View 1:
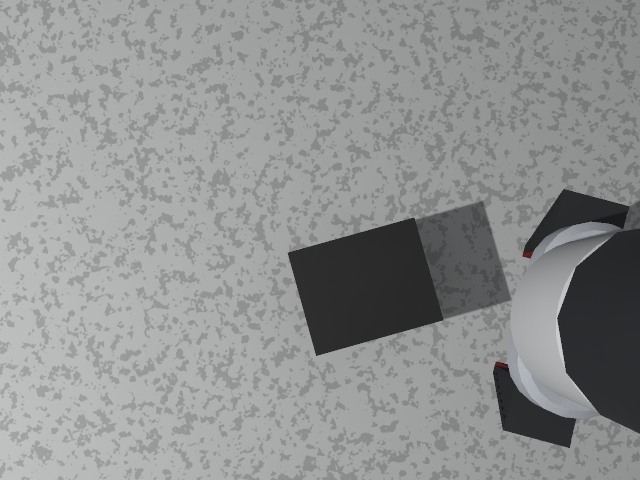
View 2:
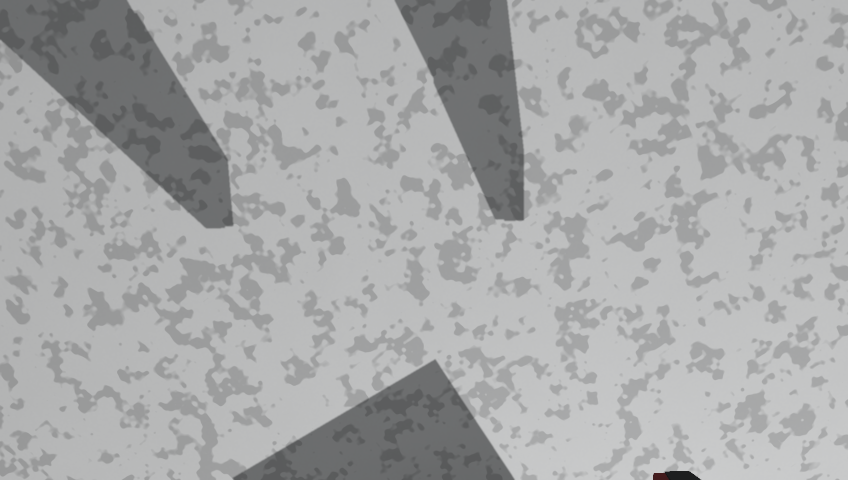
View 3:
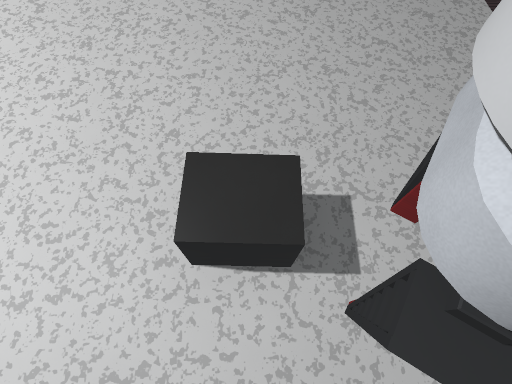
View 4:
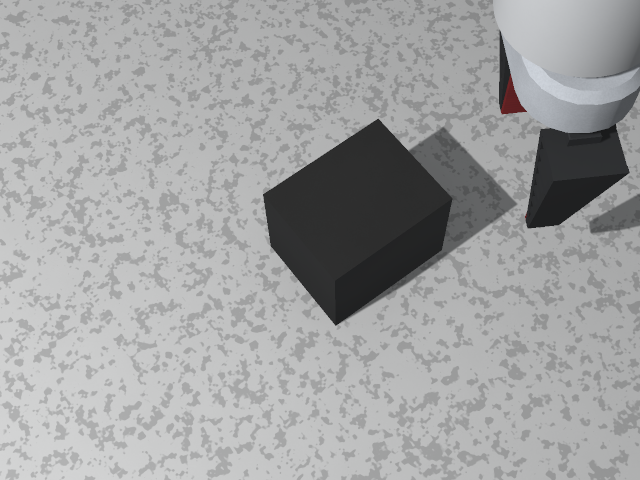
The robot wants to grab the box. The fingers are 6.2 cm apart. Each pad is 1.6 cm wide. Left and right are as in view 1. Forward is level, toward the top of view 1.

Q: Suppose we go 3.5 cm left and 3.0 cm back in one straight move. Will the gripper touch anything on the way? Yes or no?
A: No
